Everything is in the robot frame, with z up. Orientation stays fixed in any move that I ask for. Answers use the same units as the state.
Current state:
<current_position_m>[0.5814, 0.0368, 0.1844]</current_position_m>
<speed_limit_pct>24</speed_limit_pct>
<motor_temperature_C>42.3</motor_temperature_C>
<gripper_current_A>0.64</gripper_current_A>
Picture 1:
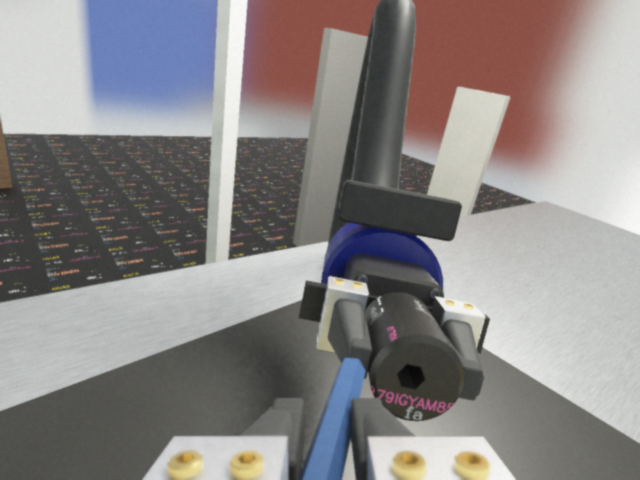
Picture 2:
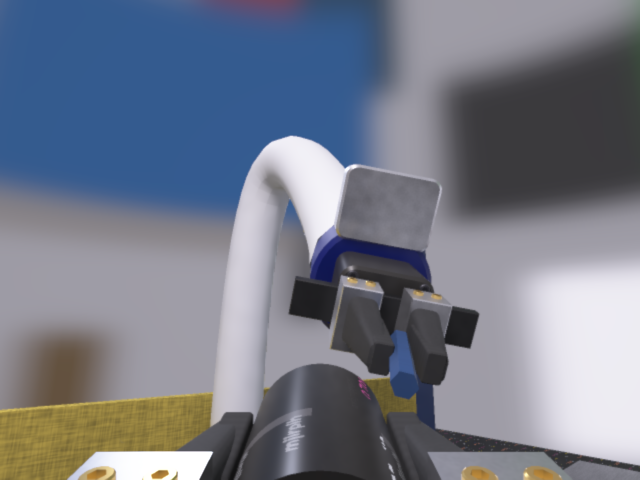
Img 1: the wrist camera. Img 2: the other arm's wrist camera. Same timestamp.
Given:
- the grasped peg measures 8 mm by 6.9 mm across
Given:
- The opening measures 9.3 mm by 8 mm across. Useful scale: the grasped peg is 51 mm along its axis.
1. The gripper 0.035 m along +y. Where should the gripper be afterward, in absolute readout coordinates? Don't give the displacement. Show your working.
Now at [0.5814, 0.0368, 0.1844]
Move by [0.0000, 0.0350, 0.0000]
x: 0.5814 + 0.0000 = 0.5814
y: 0.0368 + 0.0350 = 0.0718
z: 0.1844 + 0.0000 = 0.1844
Answer: [0.5814, 0.0718, 0.1844]
